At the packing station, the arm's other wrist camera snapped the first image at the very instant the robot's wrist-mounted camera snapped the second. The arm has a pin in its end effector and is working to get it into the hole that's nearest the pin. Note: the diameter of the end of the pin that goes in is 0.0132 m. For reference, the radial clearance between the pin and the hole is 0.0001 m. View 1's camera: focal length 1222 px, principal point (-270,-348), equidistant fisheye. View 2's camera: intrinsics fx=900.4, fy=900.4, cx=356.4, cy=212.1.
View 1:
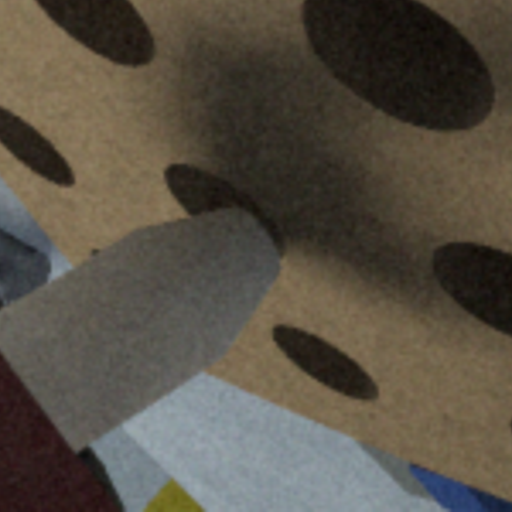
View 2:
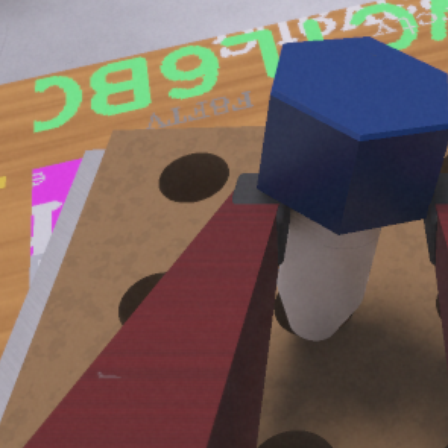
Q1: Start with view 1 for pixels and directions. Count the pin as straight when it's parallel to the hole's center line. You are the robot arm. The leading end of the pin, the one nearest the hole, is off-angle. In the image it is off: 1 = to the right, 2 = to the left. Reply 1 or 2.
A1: 1
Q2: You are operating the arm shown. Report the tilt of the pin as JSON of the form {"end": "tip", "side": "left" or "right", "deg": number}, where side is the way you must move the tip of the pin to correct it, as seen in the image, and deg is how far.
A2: {"end": "tip", "side": "left", "deg": 18}
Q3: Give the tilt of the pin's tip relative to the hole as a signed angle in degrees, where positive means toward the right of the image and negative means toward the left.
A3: +18°
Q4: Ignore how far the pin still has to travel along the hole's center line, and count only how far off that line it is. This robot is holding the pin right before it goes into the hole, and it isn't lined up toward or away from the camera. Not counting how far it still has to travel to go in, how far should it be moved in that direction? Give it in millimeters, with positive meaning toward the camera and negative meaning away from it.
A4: -4.2 mm
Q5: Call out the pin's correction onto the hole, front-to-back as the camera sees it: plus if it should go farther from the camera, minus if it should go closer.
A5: +4.2 mm
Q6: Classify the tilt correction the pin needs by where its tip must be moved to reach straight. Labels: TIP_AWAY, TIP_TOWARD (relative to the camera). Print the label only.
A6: TIP_TOWARD
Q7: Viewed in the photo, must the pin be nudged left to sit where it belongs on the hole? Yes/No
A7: Yes
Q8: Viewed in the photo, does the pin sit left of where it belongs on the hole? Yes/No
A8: No
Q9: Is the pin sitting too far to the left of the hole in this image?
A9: No
